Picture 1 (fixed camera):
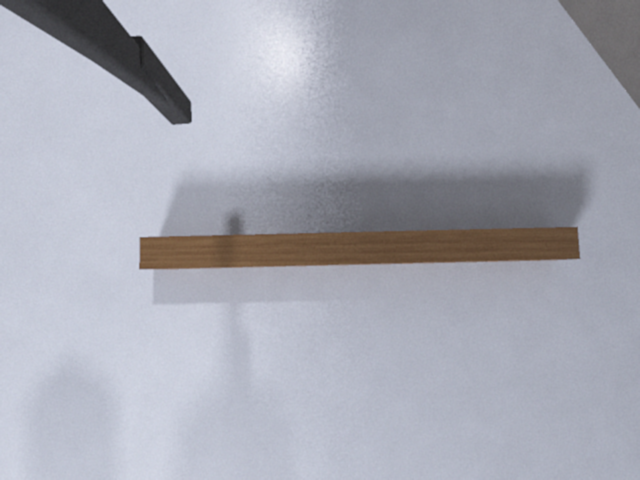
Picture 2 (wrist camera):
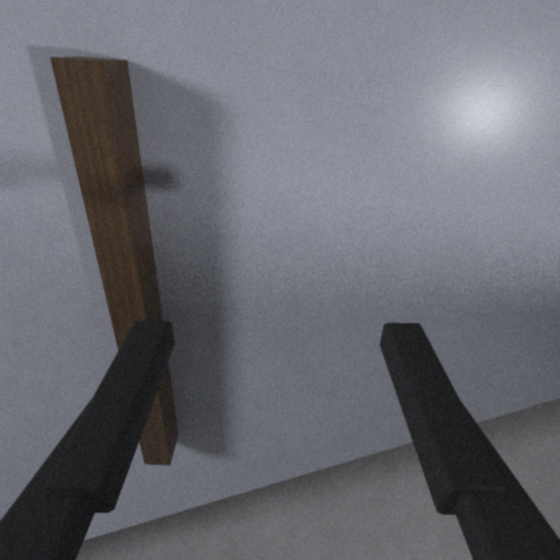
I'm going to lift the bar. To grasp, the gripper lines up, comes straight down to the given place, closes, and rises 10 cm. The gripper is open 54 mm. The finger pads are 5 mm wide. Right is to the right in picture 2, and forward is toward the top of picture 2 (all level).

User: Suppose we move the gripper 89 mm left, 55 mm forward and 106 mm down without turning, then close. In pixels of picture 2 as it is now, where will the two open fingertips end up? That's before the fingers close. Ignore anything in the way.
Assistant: (8, 72) and (133, 73)

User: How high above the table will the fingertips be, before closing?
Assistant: 9 mm

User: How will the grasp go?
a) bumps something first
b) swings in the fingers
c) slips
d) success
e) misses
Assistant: d
